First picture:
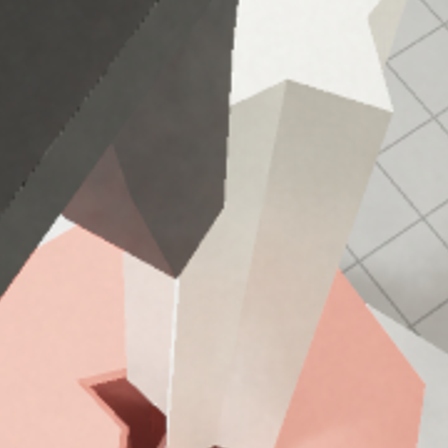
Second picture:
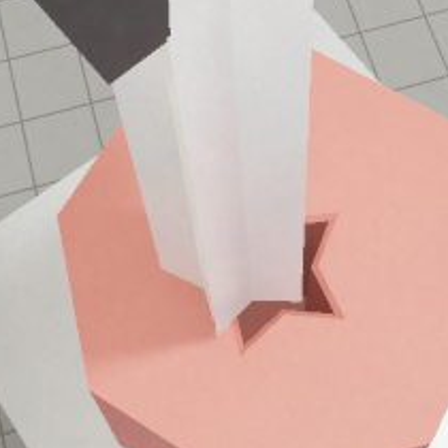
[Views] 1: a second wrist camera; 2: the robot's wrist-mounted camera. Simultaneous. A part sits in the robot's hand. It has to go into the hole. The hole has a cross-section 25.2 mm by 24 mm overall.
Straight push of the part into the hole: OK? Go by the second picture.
Not yet. Roll the part 3° clockwise, as seen from its rear end. Shift the part 5.1 mm right. Then slide it straight in.
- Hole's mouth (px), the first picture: [176, 408]
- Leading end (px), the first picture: [210, 398]
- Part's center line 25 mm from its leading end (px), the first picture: [219, 345]
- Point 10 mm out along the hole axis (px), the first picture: [175, 388]
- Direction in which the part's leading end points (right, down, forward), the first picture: [-0.06, 0.46, 0.89]
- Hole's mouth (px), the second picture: [267, 265]
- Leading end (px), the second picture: [236, 262]
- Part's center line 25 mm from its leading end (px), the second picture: [230, 206]
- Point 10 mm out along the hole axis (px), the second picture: [268, 247]
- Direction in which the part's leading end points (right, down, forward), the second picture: [0.04, 0.54, 0.84]
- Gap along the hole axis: 0.7 mm
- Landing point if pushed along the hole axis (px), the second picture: [236, 263]
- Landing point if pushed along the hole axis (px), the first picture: [210, 399]
